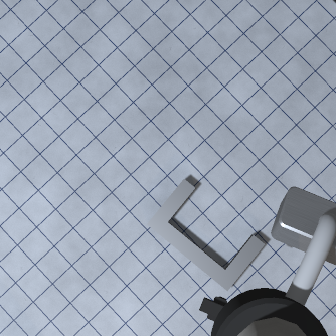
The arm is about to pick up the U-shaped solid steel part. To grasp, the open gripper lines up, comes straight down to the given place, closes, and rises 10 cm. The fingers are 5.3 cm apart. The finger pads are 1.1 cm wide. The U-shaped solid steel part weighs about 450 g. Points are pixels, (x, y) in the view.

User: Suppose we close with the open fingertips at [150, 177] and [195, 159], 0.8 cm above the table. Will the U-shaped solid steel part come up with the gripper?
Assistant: No
